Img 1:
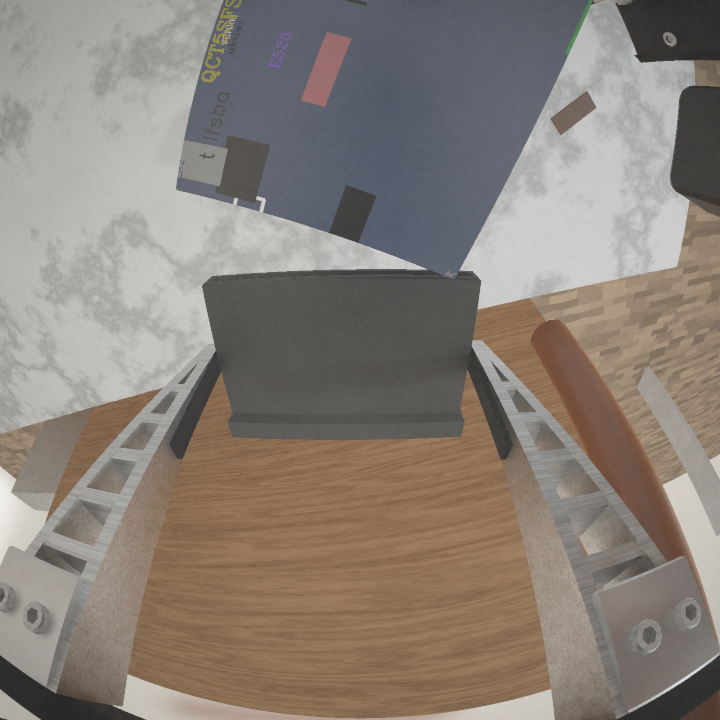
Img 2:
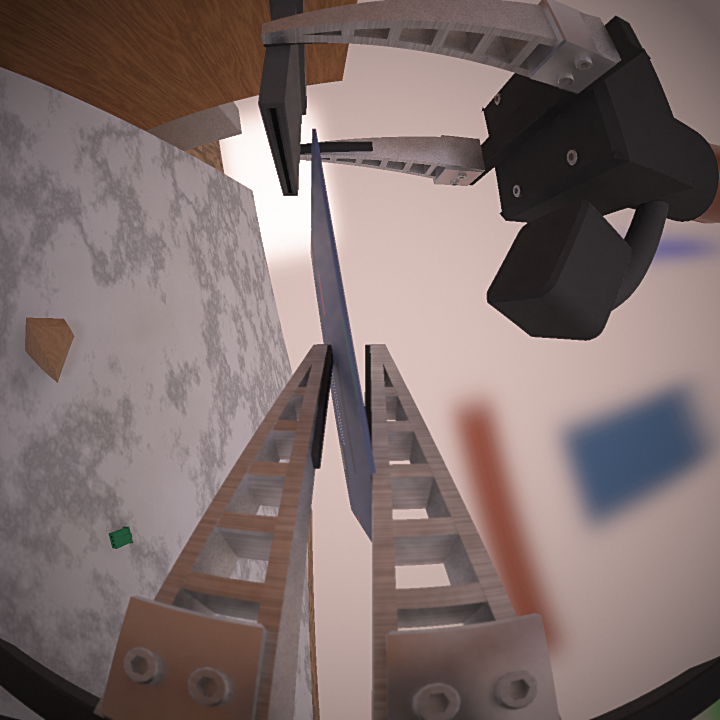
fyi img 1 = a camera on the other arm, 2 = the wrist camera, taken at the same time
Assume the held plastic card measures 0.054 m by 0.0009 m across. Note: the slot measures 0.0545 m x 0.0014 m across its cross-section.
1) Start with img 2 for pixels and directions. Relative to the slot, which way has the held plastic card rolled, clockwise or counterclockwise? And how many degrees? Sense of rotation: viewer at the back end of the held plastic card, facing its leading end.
clockwise, 2°
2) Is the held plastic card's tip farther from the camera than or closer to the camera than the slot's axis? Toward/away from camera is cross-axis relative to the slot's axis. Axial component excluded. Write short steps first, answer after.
Img 2: leading end at (312, 201), slot at (283, 161)
Img 1: leading end at (313, 227), slot at (338, 272)
Let g be the gap along the axis, d the offset away from img 2's camera, and s the offset to the right in img 2
s ≈ 8.6 mm
In img 2 it looks 11.4 mm out along the axis: 0.9 g + 0.44 d - 0.02 s = 11.4
In img 1 it looks -4.2 mm across the axis (right is positive): -0.99 d - 0.13 s = -4.2
Solving: g = 11.3 mm, d = 3.1 mm
Answer: farther
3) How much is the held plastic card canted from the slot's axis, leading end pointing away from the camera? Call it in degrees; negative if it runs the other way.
21
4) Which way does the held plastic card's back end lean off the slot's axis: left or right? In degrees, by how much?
right, 6°
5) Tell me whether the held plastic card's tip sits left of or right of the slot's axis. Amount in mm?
right, 8.6 mm
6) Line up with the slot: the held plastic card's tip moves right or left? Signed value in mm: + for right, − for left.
-8.6
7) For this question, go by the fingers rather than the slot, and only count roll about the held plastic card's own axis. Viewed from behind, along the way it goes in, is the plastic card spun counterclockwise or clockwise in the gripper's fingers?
clockwise
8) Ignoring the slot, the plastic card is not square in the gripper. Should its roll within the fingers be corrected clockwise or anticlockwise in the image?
Anticlockwise
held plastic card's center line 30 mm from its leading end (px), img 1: (373, 62)
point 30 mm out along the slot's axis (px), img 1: (334, 124)
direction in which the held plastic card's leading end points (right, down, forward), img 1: [-0.34, 0.72, 0.60]
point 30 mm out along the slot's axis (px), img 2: (279, 263)
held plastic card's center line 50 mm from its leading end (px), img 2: (338, 373)
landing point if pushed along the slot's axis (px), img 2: (313, 166)
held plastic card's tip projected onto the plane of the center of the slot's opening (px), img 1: (316, 287)
